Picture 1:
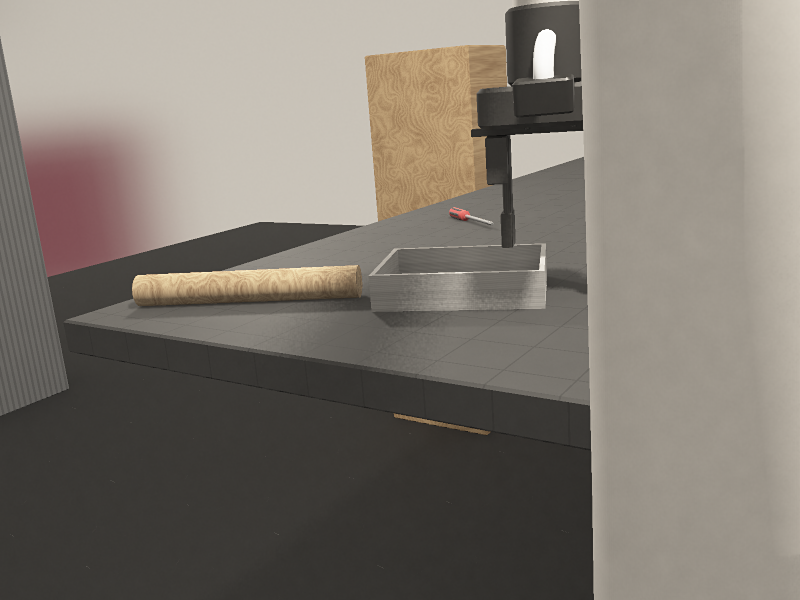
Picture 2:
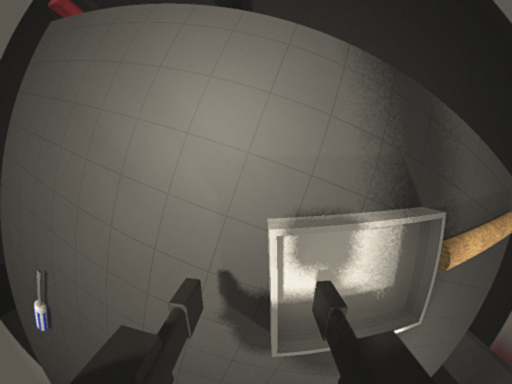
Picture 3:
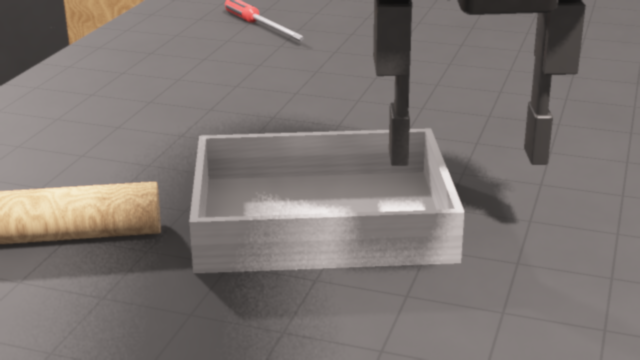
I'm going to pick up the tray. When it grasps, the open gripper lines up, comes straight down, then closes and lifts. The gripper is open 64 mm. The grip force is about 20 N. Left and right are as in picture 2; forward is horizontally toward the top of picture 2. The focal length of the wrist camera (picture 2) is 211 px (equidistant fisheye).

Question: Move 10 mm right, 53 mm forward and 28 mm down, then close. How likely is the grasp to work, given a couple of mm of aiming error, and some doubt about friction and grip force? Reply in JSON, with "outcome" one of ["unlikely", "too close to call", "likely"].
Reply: {"outcome": "unlikely"}

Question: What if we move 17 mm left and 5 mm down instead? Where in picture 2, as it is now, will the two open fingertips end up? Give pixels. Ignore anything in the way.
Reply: (177, 287) and (283, 293)
